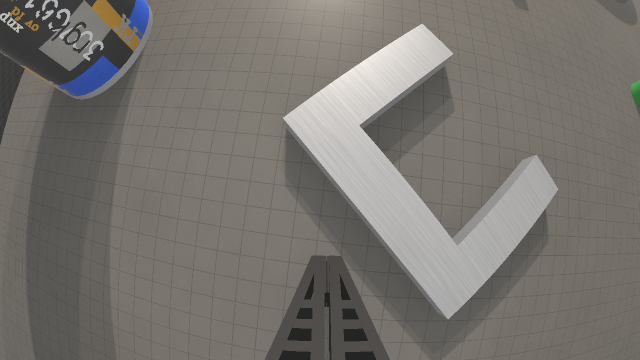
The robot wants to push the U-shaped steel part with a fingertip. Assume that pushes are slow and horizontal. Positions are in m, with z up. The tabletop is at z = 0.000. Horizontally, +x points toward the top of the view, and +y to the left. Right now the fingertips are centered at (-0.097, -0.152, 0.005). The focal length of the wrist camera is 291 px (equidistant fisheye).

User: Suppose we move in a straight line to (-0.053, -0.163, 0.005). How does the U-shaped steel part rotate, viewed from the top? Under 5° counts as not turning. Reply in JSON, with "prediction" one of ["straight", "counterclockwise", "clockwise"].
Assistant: {"prediction": "clockwise"}

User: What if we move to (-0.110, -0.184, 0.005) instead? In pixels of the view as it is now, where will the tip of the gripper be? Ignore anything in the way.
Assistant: (409, 295)
